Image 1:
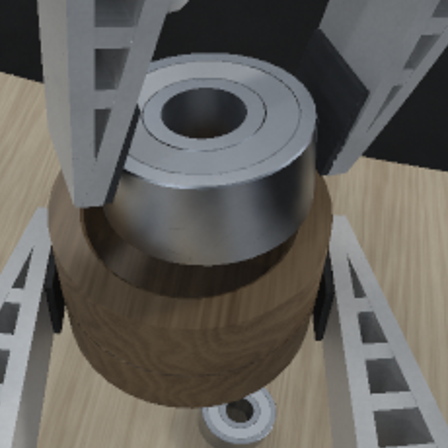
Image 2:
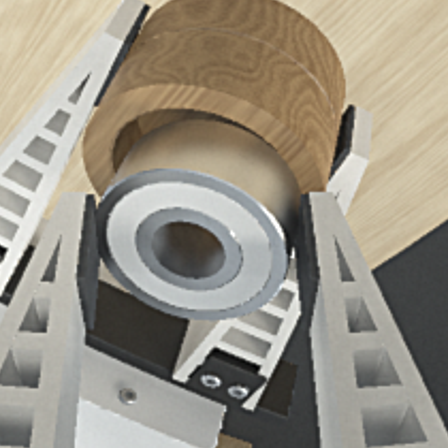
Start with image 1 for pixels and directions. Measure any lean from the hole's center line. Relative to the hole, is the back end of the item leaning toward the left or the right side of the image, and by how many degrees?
Toward the left side, 3 degrees
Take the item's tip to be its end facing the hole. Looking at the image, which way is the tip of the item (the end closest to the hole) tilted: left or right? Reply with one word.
right
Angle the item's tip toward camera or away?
away
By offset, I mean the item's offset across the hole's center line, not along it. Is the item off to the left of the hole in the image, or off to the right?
It's off to the right.
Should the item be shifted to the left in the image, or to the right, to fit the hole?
It should be shifted to the left.
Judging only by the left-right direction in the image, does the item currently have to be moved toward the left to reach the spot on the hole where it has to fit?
Yes
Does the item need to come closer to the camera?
Yes.
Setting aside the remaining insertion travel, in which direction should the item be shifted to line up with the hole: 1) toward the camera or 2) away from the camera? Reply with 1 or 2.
1
